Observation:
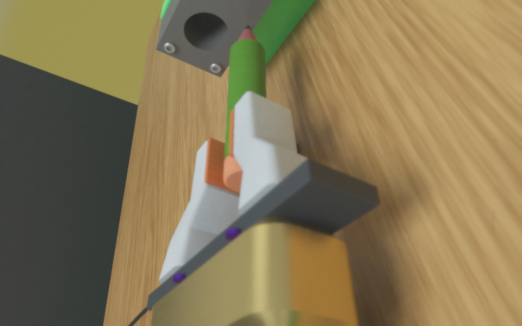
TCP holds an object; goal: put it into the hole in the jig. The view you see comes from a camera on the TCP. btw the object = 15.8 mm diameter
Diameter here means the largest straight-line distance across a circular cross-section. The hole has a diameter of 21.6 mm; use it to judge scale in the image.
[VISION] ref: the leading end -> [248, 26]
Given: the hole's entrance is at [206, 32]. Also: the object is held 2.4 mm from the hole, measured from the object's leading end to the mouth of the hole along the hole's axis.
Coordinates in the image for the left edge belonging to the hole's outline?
[183, 30]
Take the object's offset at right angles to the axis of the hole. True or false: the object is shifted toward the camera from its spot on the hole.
True
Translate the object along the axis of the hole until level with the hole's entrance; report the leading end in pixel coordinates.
[248, 23]
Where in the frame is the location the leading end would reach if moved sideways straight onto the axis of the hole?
[205, 35]
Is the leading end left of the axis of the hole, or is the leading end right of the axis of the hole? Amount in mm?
Right, 19.7 mm
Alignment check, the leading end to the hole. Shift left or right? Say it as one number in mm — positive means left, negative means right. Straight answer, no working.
19.7
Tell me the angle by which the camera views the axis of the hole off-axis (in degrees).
36°
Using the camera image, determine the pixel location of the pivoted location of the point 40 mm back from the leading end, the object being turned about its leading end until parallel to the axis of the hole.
[247, 84]
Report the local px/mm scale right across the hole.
2.1
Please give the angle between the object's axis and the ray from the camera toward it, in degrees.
35°
